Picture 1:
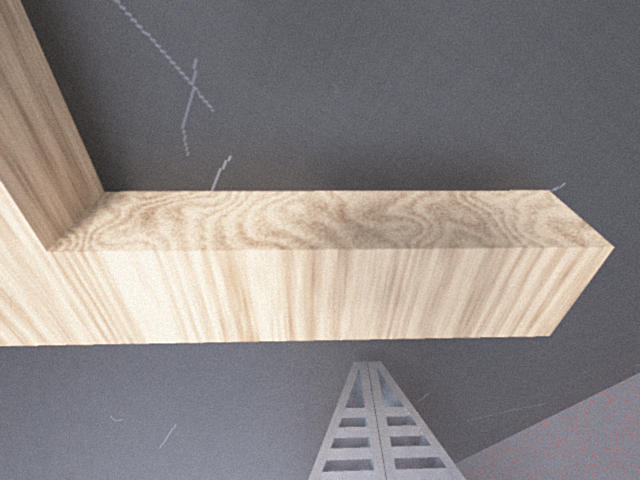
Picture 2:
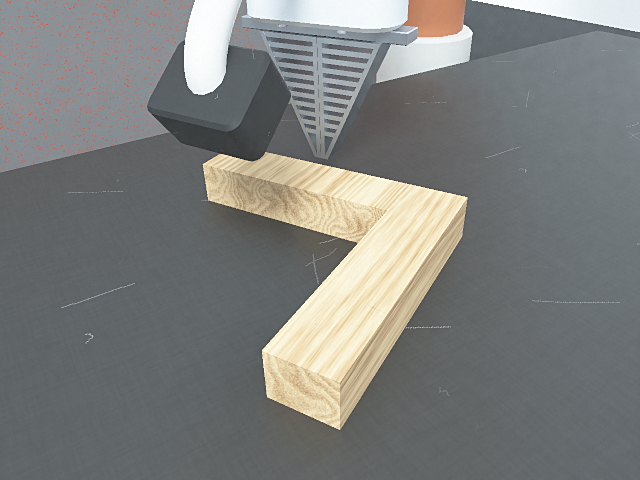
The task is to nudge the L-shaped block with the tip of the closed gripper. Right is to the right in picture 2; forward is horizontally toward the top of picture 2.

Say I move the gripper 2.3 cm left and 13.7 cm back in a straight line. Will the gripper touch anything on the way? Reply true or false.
true
